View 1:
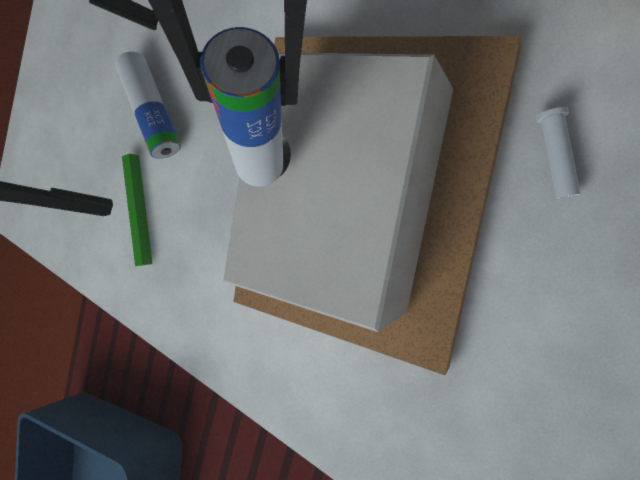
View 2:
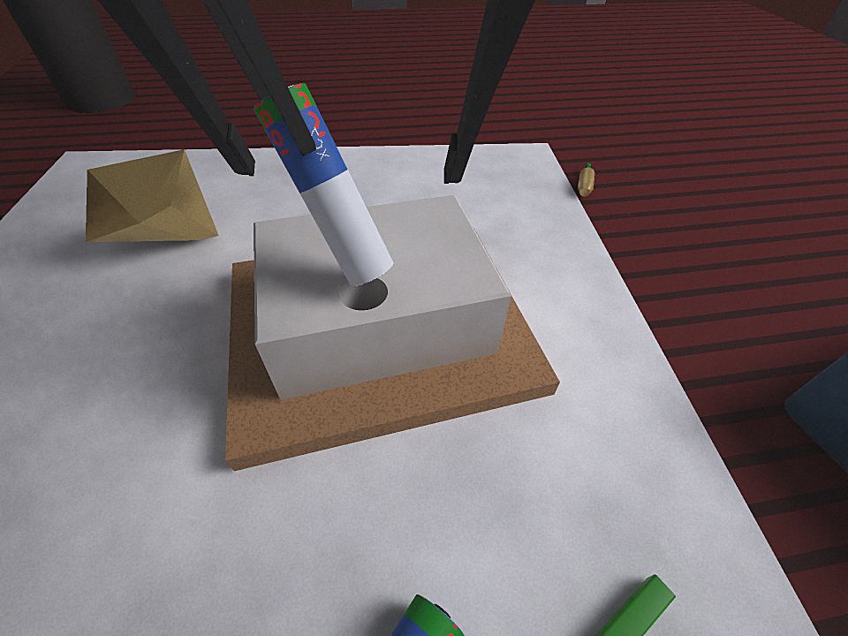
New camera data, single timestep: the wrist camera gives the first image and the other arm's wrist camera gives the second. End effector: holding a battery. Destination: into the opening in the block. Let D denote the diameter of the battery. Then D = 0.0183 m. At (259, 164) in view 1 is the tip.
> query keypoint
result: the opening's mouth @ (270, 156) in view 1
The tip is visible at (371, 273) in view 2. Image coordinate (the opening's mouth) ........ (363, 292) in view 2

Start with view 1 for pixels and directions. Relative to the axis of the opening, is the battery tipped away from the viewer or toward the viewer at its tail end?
toward
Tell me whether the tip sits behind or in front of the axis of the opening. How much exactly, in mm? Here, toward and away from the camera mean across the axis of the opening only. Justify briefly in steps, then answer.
View 1: tip at (259, 164), opening at (270, 156)
View 2: tip at (371, 273), opening at (363, 292)
Let g be the gap along the axis, d the offset away from view 1's camera, and s the offset downward in view 1
s ≈ 3.9 mm
In view 1 it looks 3.4 mm out along the axis: 0.57 g + 0.82 d - 0.02 s = 3.4
In view 2 it looks 6.6 mm out along the axis: 0.71 g - 0.71 d = 6.6
Solving: g = 8.0 mm, d = -1.3 mm
Final answer: in front, 1.3 mm
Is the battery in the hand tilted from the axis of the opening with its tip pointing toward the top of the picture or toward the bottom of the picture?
down
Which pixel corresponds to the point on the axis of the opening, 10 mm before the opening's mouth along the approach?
(256, 152)
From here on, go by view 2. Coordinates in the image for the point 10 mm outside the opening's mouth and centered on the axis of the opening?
(361, 273)
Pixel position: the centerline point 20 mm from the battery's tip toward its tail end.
(346, 225)
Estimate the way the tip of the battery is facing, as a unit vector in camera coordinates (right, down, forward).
[0.40, 0.82, 0.40]
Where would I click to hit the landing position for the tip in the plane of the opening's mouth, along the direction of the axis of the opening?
(373, 288)
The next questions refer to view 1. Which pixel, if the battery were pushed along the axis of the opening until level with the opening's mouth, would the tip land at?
(271, 166)
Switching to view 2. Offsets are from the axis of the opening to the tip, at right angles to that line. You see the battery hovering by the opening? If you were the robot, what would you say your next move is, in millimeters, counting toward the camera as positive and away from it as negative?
+1.4 mm
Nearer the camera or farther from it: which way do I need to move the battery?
Nearer the camera.
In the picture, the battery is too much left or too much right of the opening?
Too much right
